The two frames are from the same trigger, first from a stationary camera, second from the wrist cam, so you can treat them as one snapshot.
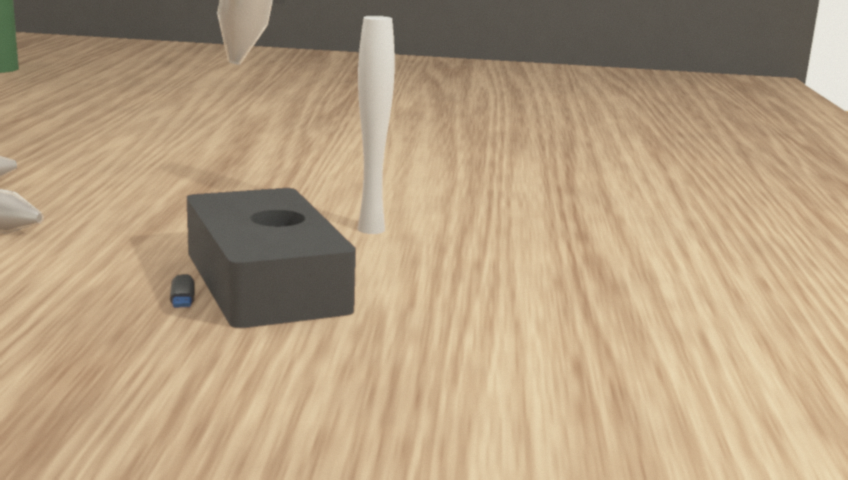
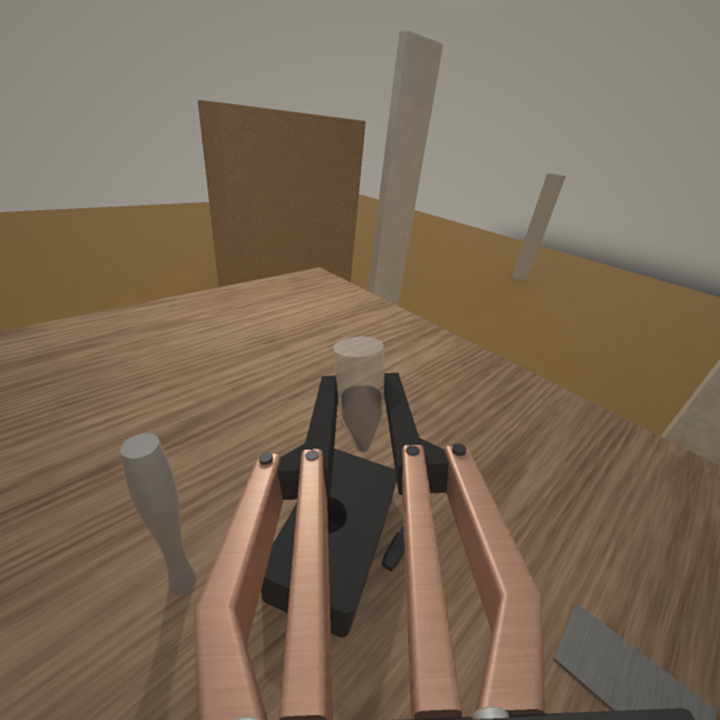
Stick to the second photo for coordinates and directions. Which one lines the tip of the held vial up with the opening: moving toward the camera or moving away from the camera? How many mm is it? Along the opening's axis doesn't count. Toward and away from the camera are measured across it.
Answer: 10.7 mm away

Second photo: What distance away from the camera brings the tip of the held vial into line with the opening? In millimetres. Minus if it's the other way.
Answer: 10.7

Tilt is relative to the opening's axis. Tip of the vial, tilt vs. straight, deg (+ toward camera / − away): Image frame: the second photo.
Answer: 7.1°

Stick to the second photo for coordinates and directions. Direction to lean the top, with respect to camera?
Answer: Toward the camera.

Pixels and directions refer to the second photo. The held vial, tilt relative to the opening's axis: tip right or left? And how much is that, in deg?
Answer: 9.0° right

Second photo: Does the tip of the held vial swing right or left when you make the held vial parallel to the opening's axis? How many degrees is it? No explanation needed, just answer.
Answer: 9.0° left

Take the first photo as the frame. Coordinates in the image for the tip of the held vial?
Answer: (234, 62)

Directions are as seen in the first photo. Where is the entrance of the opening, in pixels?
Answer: (277, 218)

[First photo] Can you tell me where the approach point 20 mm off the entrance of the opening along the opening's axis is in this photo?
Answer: (277, 178)

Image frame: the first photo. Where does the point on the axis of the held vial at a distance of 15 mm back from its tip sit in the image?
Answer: (240, 30)

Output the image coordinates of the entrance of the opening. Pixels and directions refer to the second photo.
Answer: (327, 514)

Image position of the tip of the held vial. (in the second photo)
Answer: (364, 450)

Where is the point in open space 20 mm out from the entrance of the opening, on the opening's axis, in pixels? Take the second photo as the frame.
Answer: (329, 495)

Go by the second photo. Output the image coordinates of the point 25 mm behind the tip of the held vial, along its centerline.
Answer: (361, 409)

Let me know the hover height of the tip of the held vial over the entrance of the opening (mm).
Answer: 74.4

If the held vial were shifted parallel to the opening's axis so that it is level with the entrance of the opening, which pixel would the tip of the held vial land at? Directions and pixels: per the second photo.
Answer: (351, 532)

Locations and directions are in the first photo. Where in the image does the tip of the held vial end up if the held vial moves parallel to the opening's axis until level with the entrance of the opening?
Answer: (236, 217)
